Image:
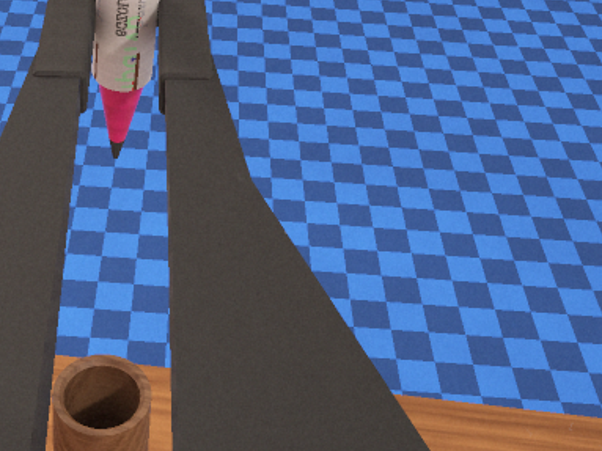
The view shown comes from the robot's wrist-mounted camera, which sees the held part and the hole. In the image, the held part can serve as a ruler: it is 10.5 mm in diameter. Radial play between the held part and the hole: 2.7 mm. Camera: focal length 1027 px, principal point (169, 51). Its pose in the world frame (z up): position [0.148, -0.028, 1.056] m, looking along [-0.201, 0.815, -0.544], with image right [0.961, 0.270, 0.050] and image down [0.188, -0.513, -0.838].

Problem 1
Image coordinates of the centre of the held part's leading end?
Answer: (115, 156)
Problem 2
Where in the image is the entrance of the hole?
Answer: (102, 393)
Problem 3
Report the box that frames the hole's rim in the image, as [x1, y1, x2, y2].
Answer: [63, 362, 140, 425]
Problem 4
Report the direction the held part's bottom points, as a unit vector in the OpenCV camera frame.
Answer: [-0.09, 0.76, 0.65]
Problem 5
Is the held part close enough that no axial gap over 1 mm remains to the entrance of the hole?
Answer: No
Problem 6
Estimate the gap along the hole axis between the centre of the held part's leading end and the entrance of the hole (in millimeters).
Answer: 53 mm
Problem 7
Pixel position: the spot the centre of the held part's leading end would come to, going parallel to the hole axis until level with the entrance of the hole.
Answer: (110, 348)
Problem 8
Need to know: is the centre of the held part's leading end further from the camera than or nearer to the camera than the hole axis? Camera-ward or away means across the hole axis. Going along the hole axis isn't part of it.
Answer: Further
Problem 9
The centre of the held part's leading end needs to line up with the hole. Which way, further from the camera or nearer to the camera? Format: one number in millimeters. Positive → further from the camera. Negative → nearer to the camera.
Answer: -12
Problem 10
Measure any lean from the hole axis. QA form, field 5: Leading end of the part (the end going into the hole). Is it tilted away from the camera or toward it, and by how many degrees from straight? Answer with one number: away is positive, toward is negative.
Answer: 8°
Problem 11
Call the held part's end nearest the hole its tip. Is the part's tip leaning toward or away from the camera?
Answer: It's leaning away from the camera.
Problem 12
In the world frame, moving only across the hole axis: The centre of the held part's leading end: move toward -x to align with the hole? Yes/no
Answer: No
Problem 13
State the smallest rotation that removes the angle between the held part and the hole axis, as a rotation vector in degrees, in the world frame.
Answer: [-7, -4, 0]
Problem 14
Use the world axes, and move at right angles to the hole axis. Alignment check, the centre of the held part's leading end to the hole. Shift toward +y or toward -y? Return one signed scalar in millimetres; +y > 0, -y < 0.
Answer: -12
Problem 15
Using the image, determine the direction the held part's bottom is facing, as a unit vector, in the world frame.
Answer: [-0.07, 0.12, -0.99]
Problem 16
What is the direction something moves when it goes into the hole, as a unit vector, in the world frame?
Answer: [0.00, 0.00, -1.00]
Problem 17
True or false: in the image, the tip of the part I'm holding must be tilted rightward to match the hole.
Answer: True
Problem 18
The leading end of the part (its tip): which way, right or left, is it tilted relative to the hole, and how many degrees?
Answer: Left, 2°
